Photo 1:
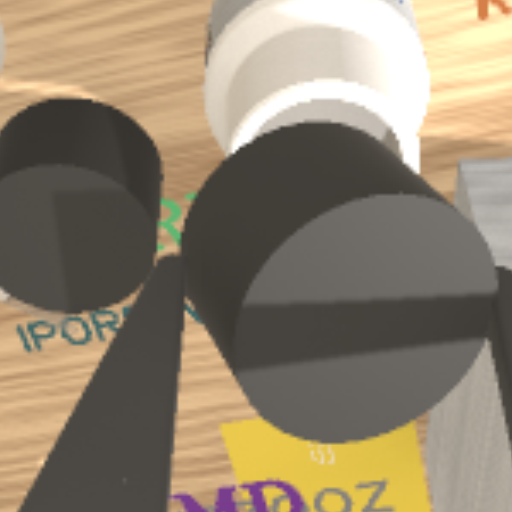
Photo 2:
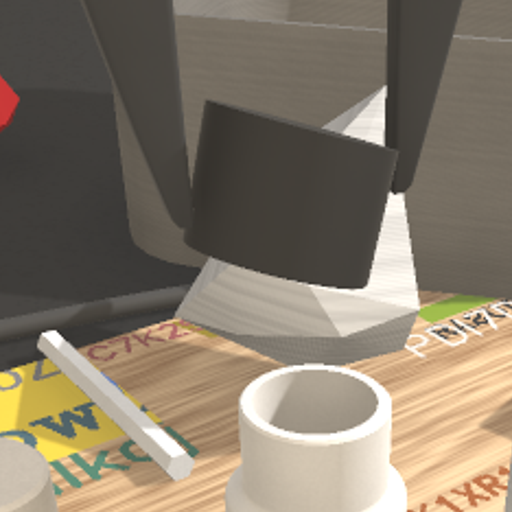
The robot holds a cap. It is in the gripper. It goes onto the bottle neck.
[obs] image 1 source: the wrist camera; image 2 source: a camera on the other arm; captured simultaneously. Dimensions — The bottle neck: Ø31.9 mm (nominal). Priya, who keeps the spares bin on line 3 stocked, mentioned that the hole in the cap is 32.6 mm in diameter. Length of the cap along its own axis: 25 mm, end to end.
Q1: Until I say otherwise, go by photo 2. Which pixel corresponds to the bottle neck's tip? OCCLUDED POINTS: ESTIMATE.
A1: (315, 400)
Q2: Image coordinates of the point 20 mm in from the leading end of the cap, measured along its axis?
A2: (298, 152)
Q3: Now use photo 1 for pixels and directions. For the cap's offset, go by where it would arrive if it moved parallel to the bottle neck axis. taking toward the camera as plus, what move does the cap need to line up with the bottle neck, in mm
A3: -6.7 mm
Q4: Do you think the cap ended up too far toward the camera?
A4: Yes
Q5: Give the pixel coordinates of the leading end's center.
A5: (299, 240)
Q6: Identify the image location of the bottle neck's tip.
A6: (323, 168)
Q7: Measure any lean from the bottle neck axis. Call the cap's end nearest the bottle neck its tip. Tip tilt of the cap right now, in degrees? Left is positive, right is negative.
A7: +19°
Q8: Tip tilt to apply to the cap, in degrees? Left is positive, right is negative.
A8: -19°
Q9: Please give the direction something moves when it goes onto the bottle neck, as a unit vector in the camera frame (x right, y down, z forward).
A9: [0.00, -0.64, 0.77]
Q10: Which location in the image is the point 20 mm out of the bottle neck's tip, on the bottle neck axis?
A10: (330, 241)
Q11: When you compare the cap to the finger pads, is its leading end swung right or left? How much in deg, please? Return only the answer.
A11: Left, 19 degrees
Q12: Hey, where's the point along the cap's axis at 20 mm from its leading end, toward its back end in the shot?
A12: (354, 307)
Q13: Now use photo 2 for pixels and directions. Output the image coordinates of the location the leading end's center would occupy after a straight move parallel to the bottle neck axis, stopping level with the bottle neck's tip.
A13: (280, 391)
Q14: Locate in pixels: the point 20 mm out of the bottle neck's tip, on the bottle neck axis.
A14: (314, 310)
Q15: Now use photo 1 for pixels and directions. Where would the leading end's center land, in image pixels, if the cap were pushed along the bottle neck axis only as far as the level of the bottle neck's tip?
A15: (292, 135)
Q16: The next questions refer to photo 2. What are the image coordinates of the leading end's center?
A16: (276, 262)
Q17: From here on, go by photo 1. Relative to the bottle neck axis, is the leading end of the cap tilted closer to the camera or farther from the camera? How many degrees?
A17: Farther, 8 degrees
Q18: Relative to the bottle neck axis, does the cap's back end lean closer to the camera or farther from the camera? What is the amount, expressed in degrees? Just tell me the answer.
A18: Closer, 8 degrees
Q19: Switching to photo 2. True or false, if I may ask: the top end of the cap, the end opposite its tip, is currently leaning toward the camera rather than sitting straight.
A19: False
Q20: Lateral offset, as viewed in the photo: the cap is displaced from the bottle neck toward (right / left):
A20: Left
